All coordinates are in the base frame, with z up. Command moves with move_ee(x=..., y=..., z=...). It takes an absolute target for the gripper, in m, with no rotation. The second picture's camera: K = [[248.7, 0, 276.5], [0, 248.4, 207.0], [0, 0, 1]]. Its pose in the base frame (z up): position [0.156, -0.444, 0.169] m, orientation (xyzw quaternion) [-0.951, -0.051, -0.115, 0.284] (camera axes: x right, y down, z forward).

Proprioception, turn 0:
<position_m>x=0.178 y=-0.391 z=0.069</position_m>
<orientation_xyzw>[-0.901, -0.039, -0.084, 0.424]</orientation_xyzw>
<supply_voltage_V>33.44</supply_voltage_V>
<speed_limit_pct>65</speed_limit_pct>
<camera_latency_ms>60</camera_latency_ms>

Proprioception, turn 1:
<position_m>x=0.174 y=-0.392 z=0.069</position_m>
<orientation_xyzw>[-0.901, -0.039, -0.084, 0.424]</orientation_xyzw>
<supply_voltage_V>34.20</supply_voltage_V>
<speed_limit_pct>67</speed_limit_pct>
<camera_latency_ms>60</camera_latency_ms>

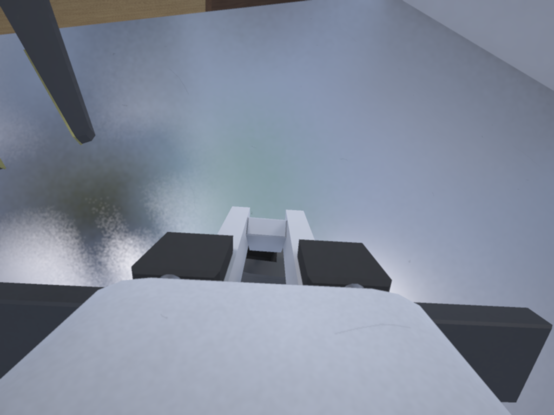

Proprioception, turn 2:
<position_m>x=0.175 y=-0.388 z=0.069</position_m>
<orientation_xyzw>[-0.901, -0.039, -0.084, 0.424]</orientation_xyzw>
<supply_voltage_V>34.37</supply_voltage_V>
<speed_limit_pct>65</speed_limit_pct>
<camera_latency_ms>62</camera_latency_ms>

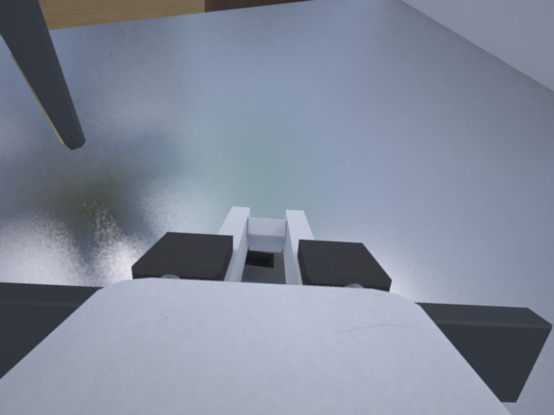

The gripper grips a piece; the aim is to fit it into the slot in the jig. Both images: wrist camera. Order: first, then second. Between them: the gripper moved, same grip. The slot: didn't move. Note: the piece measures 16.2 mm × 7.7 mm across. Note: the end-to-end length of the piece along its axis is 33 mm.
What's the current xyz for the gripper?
x=0.175 y=-0.388 z=0.069
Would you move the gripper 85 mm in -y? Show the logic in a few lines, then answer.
Now at x=0.175 y=-0.388 z=0.069
Move by x=0.000 y=-0.085 z=0.000
x: 0.175 + 0.000 = 0.175
y: -0.388 - 0.085 = -0.473
z: 0.069 + 0.000 = 0.069
So: move_ee(x=0.175, y=-0.473, z=0.069)
